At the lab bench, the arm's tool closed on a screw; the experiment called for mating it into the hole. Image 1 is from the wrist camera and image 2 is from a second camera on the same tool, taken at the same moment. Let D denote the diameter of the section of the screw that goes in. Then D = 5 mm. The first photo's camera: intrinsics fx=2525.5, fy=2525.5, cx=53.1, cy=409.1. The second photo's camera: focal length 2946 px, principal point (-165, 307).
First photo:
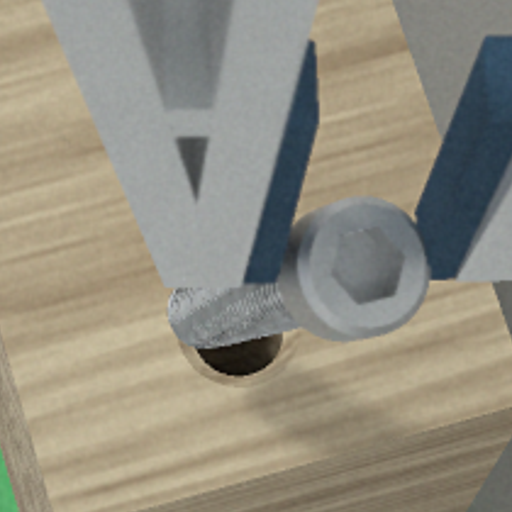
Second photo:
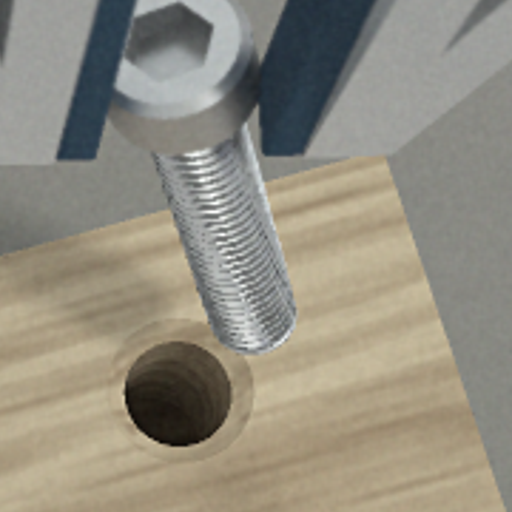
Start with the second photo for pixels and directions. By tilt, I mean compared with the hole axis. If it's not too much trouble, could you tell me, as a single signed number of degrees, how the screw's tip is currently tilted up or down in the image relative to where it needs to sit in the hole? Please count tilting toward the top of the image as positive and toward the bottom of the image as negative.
-13°
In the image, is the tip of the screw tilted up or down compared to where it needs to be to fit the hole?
down
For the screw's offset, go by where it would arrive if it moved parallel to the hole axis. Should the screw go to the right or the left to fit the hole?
It should go to the left.
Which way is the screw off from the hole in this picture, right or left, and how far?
Right, 3 mm
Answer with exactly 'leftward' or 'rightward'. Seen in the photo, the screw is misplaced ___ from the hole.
rightward
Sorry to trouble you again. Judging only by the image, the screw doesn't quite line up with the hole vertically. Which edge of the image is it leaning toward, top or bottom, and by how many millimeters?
Top, 2 mm
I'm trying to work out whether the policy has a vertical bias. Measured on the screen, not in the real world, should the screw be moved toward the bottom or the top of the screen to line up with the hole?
Bottom
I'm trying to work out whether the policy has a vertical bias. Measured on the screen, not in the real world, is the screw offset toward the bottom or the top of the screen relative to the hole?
Top
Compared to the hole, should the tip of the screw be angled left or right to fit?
Left.
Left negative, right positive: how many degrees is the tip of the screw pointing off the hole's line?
15°
